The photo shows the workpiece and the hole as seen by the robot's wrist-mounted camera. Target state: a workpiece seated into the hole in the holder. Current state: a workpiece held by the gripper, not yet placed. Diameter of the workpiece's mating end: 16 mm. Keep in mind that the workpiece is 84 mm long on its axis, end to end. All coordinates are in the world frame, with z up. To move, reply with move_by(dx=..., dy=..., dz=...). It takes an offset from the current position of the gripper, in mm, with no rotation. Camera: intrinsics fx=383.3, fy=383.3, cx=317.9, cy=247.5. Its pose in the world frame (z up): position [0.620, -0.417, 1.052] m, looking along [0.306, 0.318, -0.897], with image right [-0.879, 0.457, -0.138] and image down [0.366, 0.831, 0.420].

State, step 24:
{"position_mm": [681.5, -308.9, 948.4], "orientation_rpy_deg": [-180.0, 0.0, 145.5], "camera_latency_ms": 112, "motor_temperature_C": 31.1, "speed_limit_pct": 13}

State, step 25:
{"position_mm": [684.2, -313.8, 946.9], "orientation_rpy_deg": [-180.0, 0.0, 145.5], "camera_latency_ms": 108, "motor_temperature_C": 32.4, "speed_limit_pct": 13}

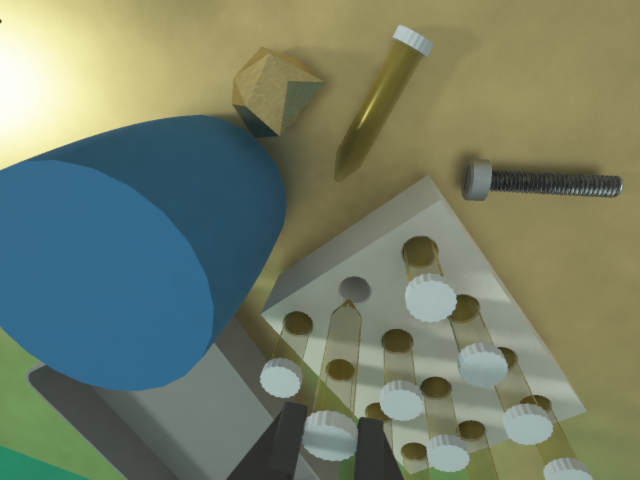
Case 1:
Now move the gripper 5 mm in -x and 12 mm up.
move_by(dx=-5.0, dy=0.0, dz=12.0)
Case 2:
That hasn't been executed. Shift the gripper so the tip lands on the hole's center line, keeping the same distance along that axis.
move_by(dx=-4.6, dy=-2.8, dz=0.0)
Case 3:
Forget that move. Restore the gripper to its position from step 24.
move_by(dx=-2.7, dy=4.9, dz=1.5)
